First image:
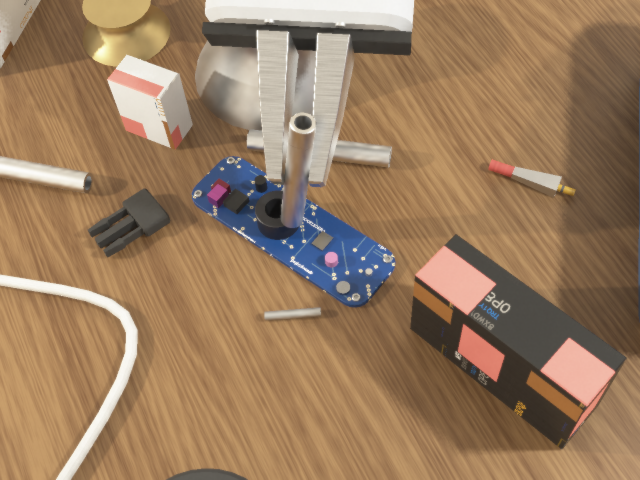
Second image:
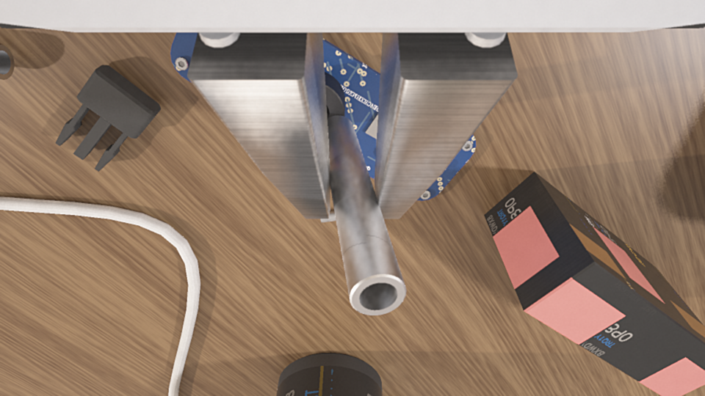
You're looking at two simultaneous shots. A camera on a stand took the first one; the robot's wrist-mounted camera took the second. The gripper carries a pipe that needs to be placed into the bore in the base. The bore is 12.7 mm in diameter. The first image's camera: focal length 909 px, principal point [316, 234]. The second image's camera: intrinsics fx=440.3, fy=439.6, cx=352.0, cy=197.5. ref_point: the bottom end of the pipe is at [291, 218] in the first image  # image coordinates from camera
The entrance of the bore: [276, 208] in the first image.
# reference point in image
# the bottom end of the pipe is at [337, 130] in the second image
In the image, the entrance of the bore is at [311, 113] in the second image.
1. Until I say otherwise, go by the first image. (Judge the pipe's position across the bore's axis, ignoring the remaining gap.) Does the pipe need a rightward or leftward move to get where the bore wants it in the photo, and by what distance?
Leftward, 7.2 mm
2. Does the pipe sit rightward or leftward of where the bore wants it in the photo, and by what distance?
Rightward, 7.2 mm
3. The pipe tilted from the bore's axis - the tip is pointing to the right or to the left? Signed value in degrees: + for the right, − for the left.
-8
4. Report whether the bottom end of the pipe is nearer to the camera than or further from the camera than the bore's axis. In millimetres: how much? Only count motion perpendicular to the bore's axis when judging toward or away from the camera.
8.2 mm nearer
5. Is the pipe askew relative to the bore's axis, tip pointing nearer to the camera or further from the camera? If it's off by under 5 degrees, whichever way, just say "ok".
ok
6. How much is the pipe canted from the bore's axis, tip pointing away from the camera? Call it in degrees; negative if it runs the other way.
1
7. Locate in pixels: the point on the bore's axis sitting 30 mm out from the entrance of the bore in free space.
[271, 175]
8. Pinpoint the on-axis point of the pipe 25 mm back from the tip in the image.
[295, 191]
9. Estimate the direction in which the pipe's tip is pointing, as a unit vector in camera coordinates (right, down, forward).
[-0.09, 0.51, 0.85]
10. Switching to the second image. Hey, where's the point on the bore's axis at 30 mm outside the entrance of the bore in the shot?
[304, 154]
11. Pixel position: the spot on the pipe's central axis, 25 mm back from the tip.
[345, 164]
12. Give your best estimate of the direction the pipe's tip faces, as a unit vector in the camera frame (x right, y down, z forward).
[-0.13, -0.55, 0.82]
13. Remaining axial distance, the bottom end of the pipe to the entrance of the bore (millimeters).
0.9 mm
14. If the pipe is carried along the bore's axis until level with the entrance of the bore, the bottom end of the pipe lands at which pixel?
[337, 129]
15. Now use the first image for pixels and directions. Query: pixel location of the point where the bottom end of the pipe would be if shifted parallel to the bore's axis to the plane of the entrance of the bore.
[292, 219]
